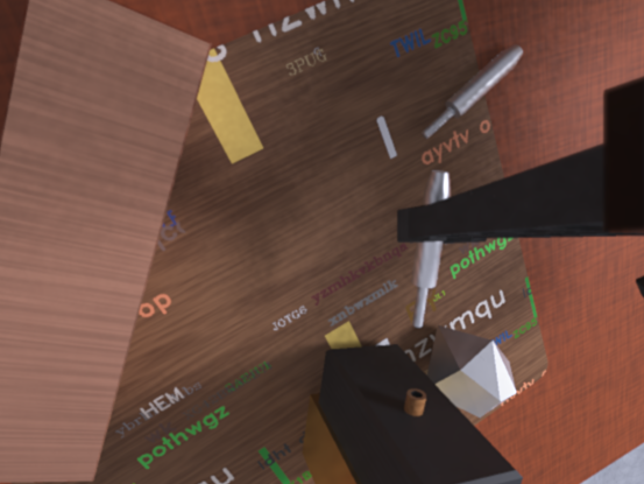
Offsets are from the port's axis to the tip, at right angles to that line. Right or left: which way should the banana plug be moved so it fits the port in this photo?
right
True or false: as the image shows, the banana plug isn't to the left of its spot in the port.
False
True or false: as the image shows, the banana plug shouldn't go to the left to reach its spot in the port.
True
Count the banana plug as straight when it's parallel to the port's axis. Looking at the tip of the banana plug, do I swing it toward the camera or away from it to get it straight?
Toward
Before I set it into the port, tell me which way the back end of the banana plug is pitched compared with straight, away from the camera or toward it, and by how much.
Toward the camera by 3°
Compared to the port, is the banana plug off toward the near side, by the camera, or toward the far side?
Toward the far side, 6.8 mm.
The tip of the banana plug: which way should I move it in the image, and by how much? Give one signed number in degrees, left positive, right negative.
2°
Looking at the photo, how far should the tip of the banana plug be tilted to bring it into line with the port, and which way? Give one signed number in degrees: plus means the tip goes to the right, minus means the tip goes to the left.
-2°
